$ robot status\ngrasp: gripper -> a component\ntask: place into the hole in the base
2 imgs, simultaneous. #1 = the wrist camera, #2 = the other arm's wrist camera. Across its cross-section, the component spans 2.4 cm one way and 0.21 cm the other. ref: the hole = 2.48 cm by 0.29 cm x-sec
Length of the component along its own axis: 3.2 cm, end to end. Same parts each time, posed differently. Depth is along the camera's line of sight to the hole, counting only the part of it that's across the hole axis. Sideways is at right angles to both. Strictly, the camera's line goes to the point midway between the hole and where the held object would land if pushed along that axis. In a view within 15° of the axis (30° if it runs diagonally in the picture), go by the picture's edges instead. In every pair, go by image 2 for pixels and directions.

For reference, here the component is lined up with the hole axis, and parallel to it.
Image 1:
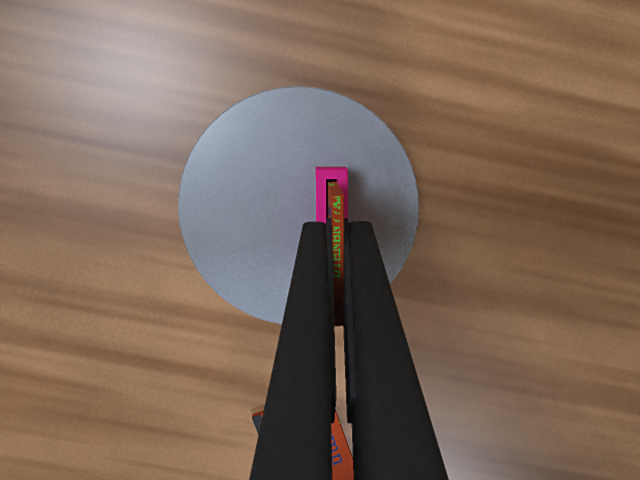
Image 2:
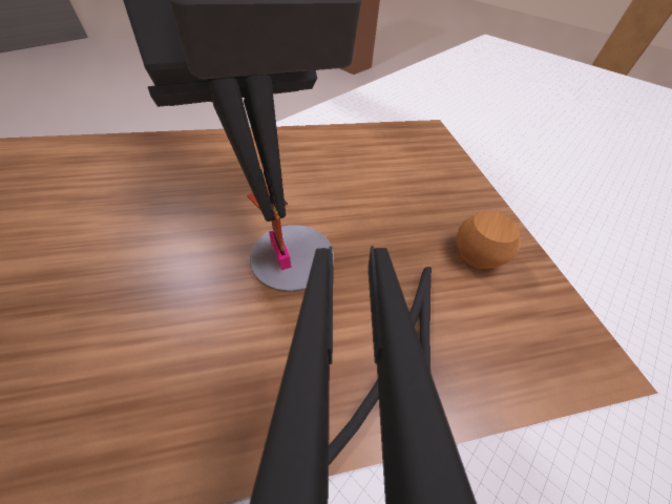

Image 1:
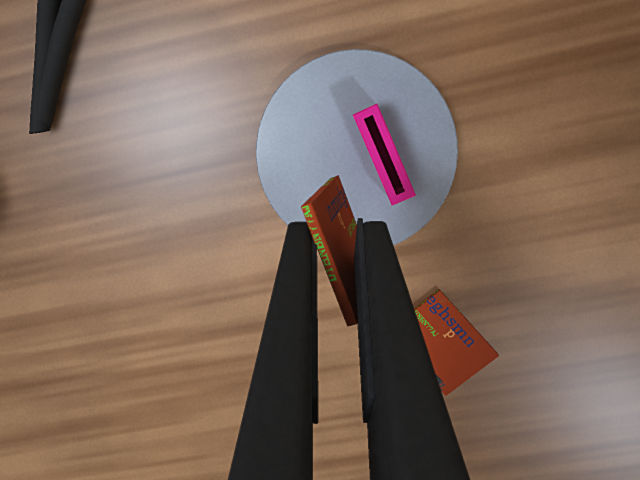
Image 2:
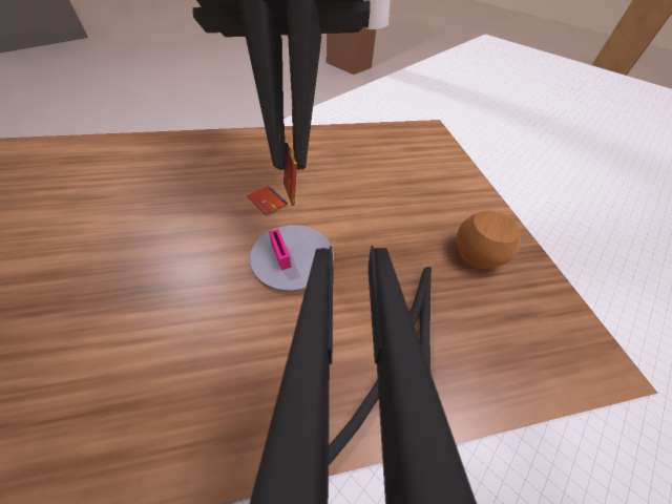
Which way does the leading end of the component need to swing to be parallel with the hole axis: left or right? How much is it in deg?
right, 6°

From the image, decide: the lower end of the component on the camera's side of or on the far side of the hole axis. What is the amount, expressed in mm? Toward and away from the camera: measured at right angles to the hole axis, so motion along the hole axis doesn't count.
far side, 11.4 mm

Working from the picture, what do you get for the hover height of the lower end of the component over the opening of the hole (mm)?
36.4 mm

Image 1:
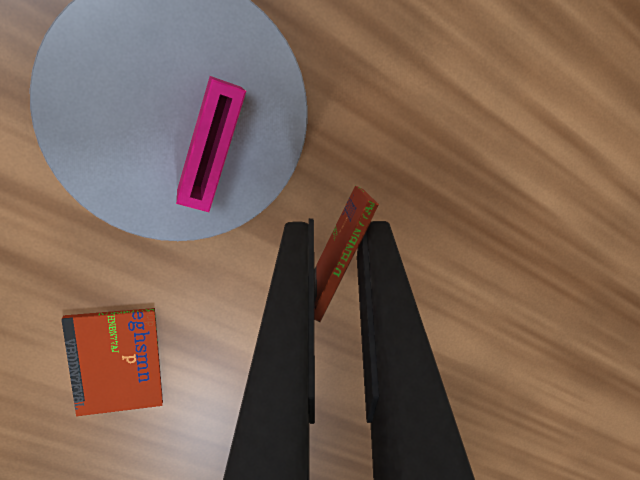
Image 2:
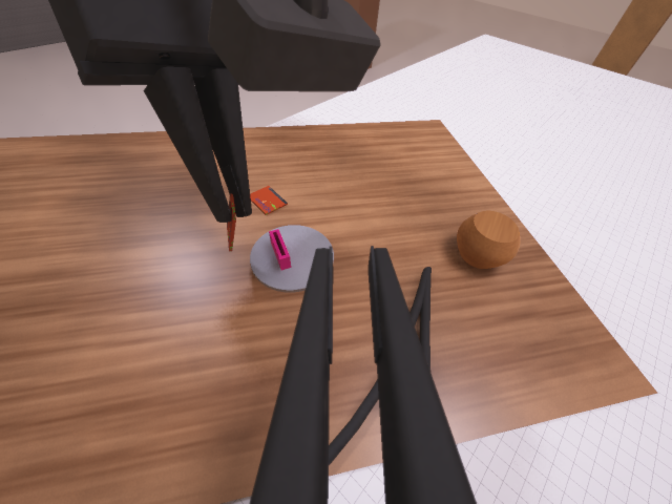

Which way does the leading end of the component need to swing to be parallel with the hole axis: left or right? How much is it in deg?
right, 16°

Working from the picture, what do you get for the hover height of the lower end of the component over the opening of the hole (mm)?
8.7 mm

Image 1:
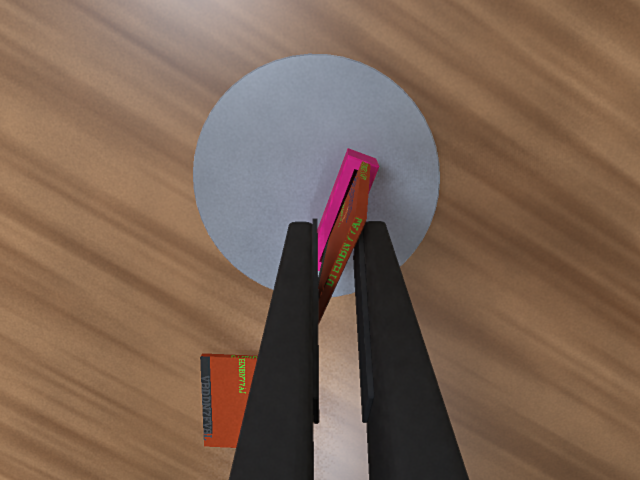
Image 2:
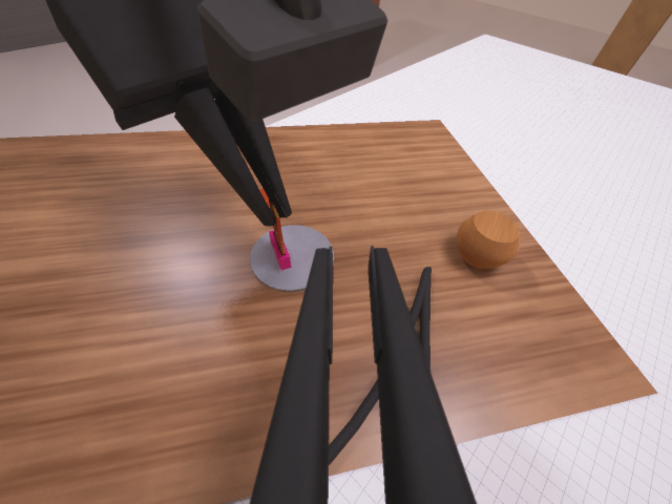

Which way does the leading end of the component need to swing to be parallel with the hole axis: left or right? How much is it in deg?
left, 1°

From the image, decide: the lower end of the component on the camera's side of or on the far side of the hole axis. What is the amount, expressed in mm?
camera's side, 3.5 mm

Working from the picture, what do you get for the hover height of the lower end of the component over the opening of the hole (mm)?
2.6 mm
